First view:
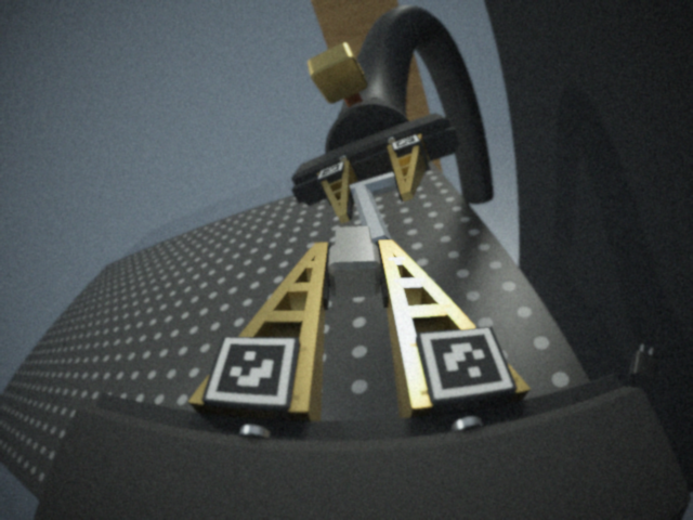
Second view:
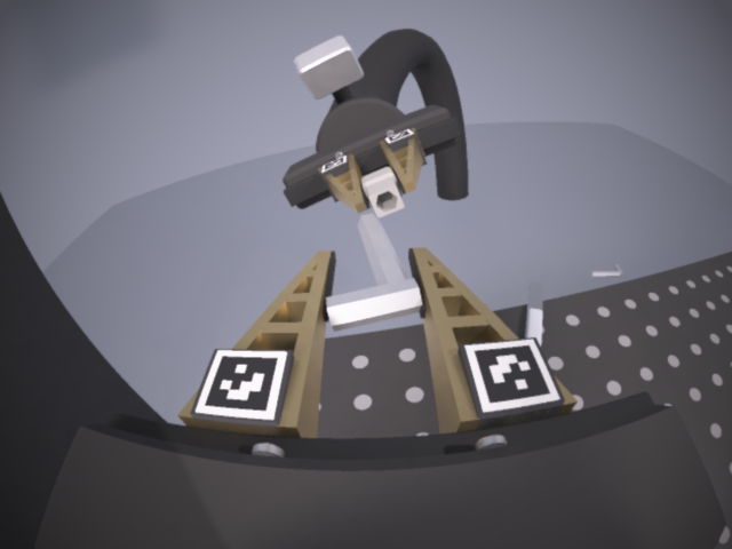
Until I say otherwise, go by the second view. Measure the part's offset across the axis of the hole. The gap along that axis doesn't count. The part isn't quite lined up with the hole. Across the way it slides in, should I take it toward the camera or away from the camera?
toward
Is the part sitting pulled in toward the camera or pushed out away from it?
Pushed out away from the camera, 6 mm.
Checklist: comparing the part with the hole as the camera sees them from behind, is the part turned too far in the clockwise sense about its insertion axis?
Yes
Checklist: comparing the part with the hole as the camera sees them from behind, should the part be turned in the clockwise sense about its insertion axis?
No
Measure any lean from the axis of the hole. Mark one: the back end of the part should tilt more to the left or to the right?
left
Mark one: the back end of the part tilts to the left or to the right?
right
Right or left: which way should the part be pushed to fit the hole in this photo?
It should be pushed to the right.
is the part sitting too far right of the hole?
no
